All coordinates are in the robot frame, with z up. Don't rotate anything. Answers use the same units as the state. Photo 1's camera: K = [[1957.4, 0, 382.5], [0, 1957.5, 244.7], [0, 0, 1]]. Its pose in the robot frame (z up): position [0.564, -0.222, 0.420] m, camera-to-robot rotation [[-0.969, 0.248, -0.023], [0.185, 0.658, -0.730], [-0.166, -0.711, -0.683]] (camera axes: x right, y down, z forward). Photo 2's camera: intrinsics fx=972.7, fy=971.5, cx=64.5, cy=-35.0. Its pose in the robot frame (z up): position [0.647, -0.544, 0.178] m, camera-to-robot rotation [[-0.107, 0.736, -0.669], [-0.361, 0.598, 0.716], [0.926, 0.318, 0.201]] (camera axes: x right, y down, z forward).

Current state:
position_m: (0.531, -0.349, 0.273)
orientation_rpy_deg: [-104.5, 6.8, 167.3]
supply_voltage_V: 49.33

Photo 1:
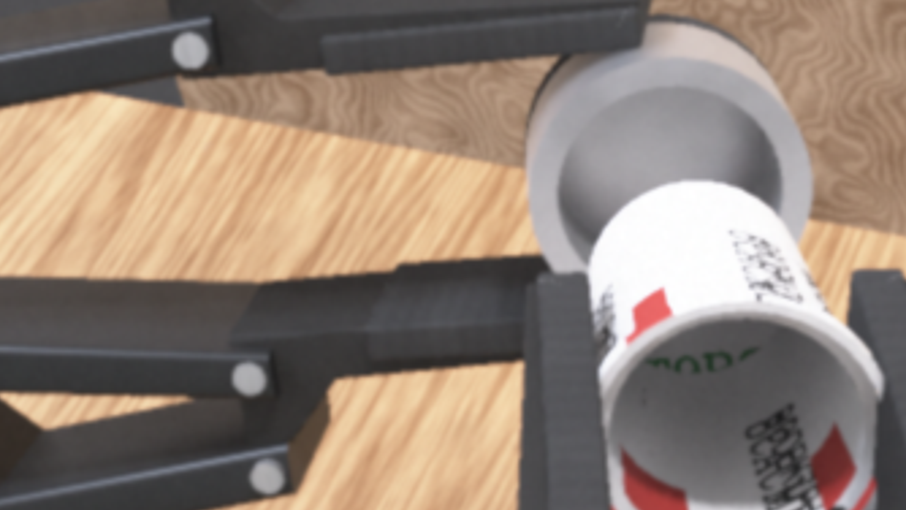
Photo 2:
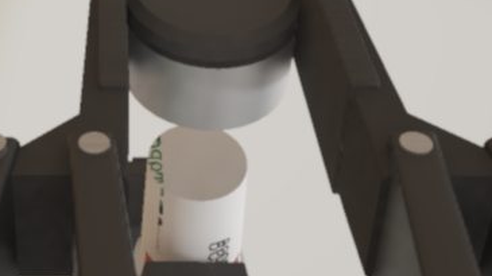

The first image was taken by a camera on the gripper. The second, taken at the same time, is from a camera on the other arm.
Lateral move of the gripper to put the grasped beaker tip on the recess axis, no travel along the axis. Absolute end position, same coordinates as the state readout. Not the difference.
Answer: (0.531, -0.349, 0.273)
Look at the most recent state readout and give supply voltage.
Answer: 49.33 V
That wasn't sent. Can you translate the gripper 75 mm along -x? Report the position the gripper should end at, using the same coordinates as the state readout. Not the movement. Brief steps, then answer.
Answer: Now at (0.531, -0.349, 0.273)
Move by (-0.075, 0.000, 0.000)
x: 0.531 - 0.075 = 0.456
y: -0.349 + 0.000 = -0.349
z: 0.273 + 0.000 = 0.273
So: (0.456, -0.349, 0.273)
